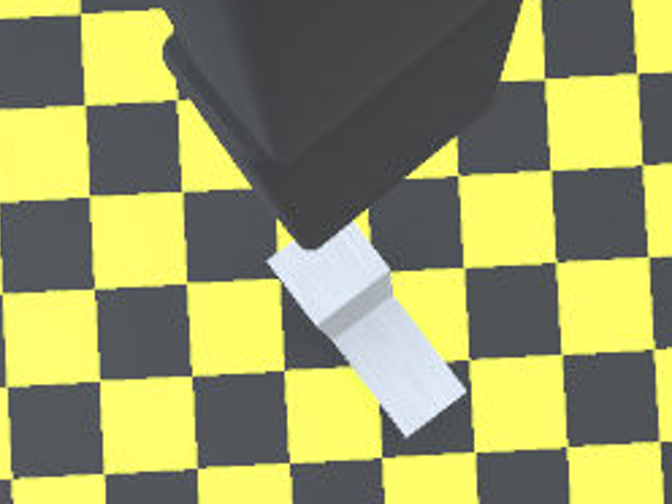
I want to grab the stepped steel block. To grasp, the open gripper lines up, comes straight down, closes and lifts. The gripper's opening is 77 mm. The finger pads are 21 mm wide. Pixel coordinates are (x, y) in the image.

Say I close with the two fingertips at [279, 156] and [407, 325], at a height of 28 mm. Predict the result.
It's held firmly, and lifts cleanly.
